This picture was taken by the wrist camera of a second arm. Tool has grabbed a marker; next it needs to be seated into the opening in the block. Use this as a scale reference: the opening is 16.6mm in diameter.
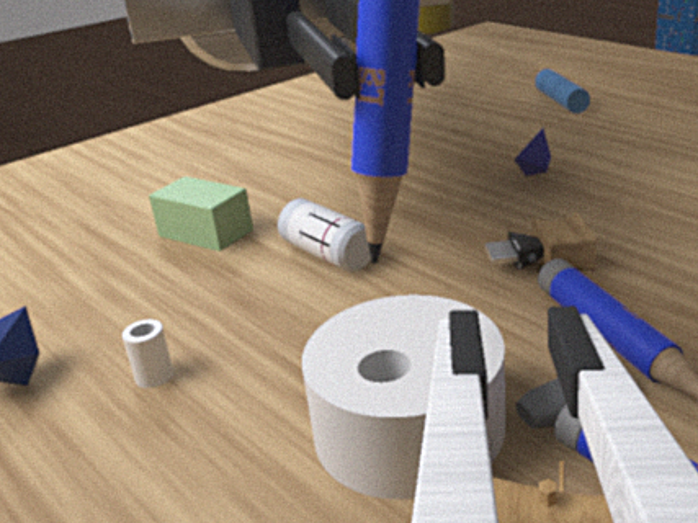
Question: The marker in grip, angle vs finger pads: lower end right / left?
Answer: left

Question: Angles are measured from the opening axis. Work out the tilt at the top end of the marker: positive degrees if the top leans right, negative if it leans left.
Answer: +9°

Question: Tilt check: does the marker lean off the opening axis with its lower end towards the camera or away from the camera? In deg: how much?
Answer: towards, 9°

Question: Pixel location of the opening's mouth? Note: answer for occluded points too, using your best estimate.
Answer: x=384, y=365

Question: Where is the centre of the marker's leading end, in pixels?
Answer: x=374, y=263

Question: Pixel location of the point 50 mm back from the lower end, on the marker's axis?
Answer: x=384, y=87

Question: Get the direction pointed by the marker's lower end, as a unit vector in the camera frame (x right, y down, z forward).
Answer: [-0.08, 0.95, 0.30]

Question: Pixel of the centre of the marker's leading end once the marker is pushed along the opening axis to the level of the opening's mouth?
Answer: x=384, y=366
